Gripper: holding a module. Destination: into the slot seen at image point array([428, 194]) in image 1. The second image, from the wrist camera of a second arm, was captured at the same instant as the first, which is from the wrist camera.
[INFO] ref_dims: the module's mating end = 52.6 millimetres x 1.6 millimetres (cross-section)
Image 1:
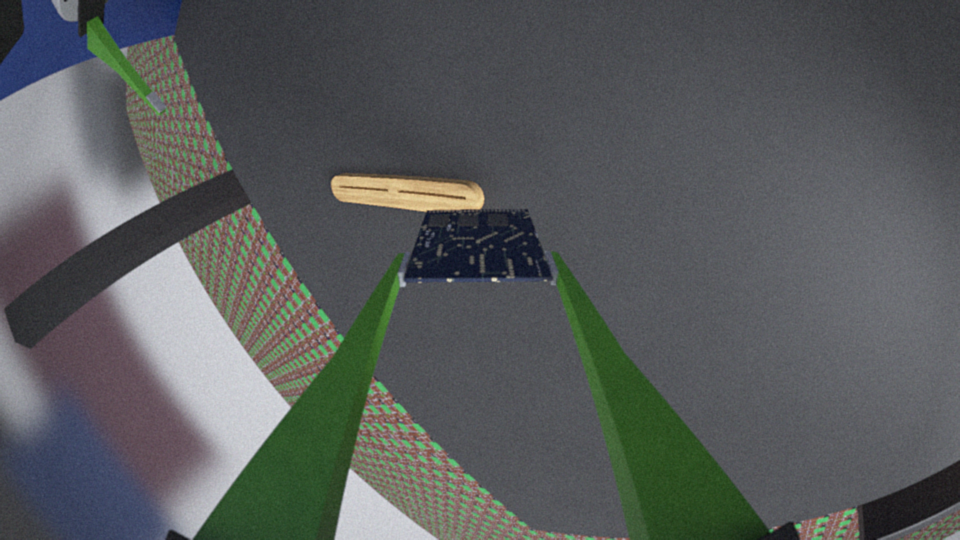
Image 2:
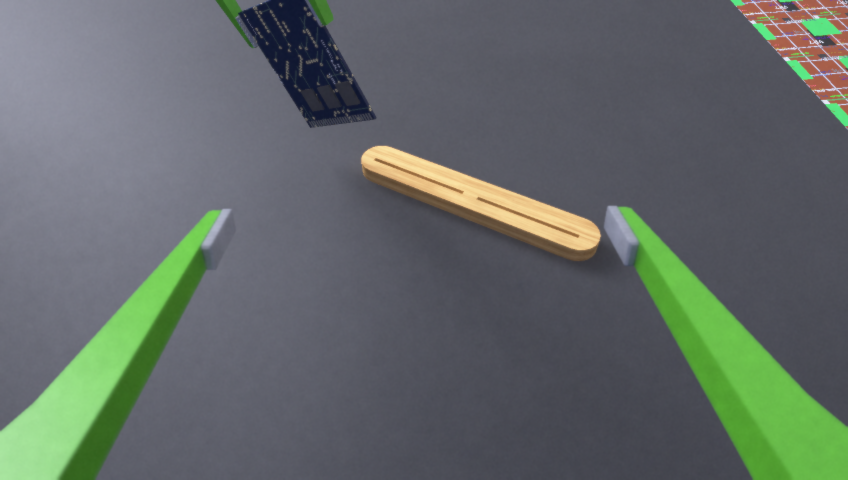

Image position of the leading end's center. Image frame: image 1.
(477, 210)

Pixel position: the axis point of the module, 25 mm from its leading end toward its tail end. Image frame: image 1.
(477, 230)

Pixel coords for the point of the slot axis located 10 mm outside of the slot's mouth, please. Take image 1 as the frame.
(419, 199)

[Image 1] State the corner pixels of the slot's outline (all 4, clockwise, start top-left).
(396, 189), (465, 196), (465, 199), (397, 192)

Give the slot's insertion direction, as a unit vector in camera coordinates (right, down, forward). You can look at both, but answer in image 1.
[0.46, -0.48, 0.75]

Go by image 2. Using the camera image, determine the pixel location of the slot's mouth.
(417, 175)

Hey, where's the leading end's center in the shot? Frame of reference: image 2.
(341, 123)

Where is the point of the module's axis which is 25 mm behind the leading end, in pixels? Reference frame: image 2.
(316, 80)

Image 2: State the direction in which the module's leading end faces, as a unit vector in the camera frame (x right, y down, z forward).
[0.43, 0.74, 0.52]

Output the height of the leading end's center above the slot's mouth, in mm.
18.5

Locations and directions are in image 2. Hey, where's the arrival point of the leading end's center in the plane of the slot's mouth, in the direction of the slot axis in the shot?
(346, 150)

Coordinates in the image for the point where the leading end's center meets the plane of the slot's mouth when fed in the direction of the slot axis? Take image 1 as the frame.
(492, 199)

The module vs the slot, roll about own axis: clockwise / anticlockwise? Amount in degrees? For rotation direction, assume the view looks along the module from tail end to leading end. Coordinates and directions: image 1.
3 degrees clockwise

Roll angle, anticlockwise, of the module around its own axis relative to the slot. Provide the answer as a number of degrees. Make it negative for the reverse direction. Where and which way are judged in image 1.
-3

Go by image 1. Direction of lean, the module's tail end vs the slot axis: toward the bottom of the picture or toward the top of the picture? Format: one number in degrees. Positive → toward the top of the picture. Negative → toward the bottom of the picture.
-14

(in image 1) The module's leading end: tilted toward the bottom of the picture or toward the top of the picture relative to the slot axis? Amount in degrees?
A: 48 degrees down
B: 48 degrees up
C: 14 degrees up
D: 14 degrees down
C

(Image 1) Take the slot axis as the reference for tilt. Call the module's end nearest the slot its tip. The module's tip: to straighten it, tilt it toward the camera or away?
Toward, by 24°.

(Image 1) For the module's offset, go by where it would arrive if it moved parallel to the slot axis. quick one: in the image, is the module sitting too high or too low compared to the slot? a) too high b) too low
b

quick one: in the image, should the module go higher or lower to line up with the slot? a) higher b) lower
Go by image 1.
a

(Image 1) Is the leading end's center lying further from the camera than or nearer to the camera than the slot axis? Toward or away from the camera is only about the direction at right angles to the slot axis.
Nearer

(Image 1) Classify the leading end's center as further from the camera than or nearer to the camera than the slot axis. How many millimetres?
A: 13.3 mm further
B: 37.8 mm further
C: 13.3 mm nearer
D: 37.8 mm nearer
D

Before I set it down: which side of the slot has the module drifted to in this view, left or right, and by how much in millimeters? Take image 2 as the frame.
Left, 36.2 millimeters

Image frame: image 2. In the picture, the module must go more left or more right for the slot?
More right
